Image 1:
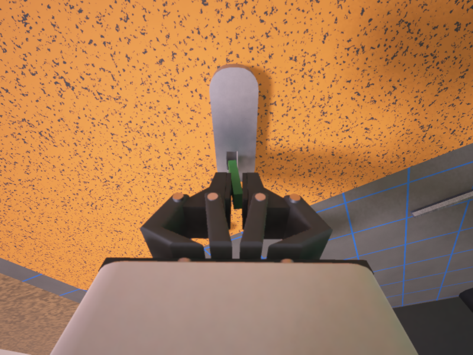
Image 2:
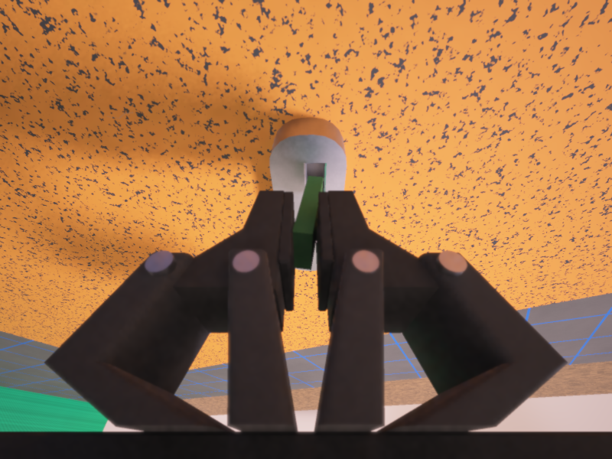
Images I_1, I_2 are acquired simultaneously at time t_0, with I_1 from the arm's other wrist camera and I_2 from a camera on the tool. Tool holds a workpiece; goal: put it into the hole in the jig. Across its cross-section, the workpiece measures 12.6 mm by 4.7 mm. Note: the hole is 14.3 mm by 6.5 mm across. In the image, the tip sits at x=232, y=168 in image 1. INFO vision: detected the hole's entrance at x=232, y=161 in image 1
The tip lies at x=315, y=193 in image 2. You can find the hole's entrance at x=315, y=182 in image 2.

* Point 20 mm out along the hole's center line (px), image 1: x=232, y=180
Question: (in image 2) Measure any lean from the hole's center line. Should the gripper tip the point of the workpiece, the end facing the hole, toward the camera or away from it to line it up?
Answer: Toward the camera
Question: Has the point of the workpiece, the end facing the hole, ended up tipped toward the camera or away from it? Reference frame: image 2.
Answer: Away from it
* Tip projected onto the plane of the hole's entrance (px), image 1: x=232, y=162
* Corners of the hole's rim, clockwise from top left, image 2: x=305, y=164, x=325, y=164, x=323, y=198, x=306, y=198
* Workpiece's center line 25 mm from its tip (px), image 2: x=303, y=245
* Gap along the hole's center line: 7 mm
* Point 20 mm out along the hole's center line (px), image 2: x=315, y=222
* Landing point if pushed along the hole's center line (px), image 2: x=315, y=181
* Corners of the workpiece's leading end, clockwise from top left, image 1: x=228, y=160, x=235, y=160, x=235, y=175, x=228, y=175
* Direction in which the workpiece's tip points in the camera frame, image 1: [-0.13, -0.69, 0.71]
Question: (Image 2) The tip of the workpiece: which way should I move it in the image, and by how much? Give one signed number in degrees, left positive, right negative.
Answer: 7°
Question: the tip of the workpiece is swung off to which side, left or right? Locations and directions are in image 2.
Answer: right
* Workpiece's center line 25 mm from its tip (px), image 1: x=237, y=198
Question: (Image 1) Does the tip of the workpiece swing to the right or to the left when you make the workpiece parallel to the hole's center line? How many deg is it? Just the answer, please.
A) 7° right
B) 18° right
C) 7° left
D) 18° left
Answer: A
